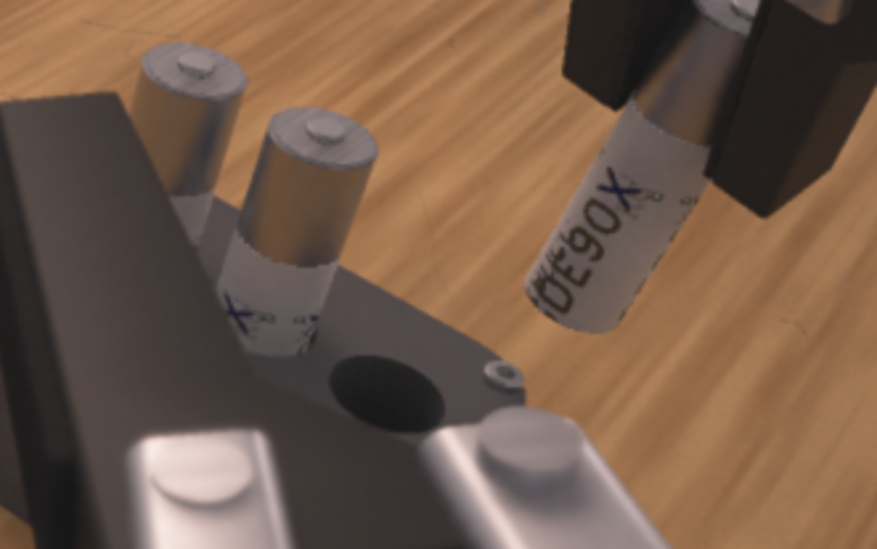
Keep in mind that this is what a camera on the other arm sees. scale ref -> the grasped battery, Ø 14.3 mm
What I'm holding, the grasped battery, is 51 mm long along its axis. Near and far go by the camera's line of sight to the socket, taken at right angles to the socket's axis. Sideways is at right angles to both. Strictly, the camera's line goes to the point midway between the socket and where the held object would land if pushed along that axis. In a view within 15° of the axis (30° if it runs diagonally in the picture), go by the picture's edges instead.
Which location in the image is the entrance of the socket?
(387, 393)
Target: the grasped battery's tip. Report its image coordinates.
(571, 302)
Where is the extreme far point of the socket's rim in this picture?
(402, 362)
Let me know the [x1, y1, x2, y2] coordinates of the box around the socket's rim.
[329, 355, 445, 434]
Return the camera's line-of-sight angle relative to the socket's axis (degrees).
53 degrees
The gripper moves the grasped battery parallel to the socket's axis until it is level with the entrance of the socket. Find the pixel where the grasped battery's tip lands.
(569, 305)
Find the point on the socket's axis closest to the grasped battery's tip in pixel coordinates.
(388, 389)
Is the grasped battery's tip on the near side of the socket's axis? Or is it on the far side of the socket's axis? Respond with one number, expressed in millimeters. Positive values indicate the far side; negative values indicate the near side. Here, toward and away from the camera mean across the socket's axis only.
36.8
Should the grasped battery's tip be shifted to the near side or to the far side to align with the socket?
Near side
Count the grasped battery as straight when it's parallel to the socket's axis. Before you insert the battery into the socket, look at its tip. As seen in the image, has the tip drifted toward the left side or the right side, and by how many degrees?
The left side, 5 degrees
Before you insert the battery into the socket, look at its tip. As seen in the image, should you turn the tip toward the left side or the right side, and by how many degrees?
The right side, 5 degrees
